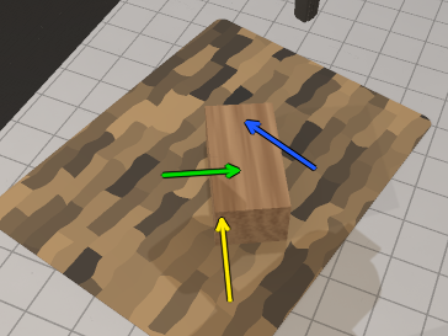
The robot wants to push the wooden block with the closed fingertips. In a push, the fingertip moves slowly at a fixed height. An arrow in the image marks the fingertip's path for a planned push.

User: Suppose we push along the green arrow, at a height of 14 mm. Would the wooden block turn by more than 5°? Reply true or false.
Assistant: true
